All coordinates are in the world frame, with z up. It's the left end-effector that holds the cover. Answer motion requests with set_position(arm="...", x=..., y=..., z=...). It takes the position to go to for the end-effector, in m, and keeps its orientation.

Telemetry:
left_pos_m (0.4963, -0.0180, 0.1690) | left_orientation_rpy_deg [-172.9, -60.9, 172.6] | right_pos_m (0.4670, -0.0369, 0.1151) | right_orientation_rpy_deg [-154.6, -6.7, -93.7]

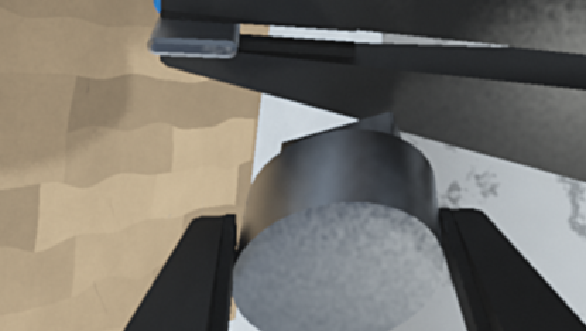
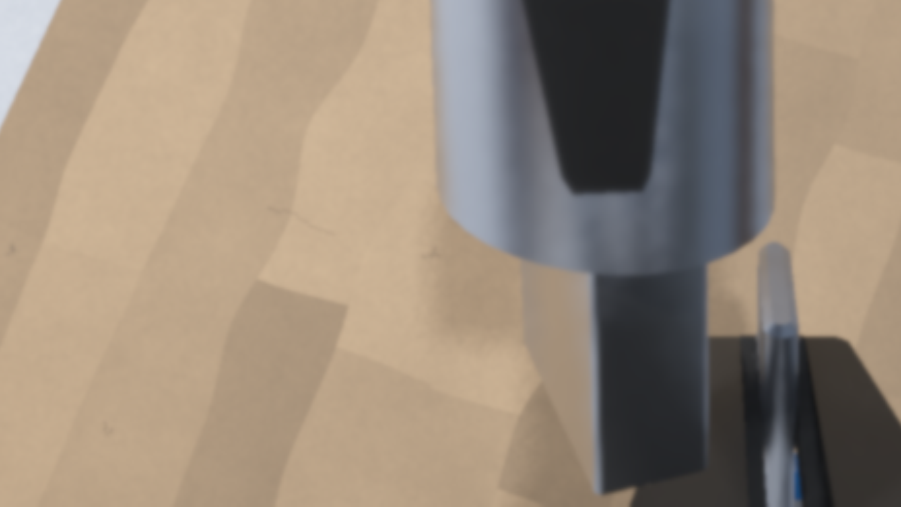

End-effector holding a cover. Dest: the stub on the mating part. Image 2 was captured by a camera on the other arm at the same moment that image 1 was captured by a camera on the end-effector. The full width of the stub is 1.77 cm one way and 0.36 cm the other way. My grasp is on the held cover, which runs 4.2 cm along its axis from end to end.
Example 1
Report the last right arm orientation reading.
[-154.6, -6.7, -93.7]
